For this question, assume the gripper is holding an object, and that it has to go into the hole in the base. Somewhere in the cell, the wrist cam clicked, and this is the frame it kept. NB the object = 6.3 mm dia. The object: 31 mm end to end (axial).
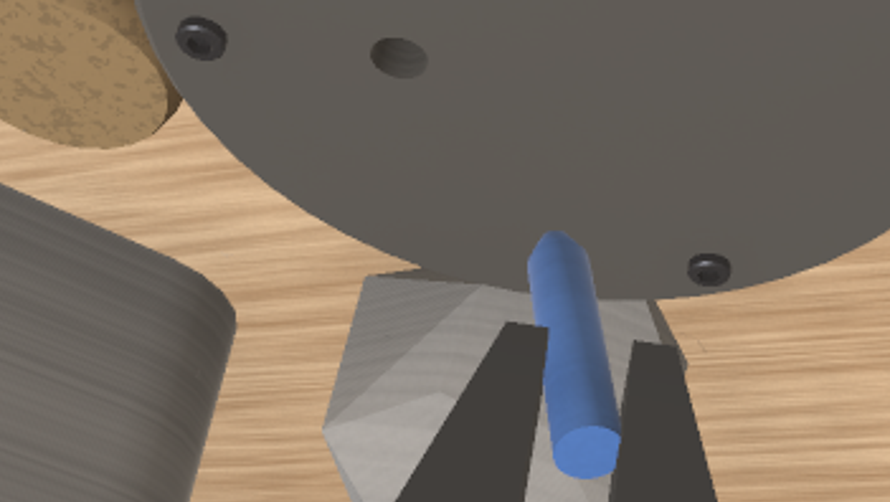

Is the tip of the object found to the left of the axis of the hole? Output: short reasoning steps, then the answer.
Tip at (554, 243), hole at (399, 58)
Gap along the axis ≈ 24.3 mm
Pushed straight in, it lands at (580, 67)
Its miss has a component of 179.3 px to the right
Scale that way ≈ 8.98 px/mm
Offset = 179.3 / 8.98 = 20.0 mm
=> No
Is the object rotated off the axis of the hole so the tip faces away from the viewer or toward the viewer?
Away
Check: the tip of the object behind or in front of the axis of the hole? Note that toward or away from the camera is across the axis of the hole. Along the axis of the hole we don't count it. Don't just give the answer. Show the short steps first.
Tip at (554, 243), hole at (399, 58)
Gap along the axis ≈ 24.3 mm
Pushed straight in, it lands at (580, 67)
Its miss has a component of 27.5 px toward the viewer
Scale that way ≈ 6.09 px/mm
Offset = 27.5 / 6.09 = 4.5 mm
=> In front
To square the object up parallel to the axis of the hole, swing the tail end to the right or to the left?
Left
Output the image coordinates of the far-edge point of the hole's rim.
(397, 77)
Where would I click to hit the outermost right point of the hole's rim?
(428, 64)
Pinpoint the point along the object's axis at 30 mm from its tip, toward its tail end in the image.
(588, 445)
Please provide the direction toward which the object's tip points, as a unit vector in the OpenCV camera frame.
[-0.10, -0.64, 0.76]
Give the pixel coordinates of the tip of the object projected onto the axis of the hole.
(359, 231)
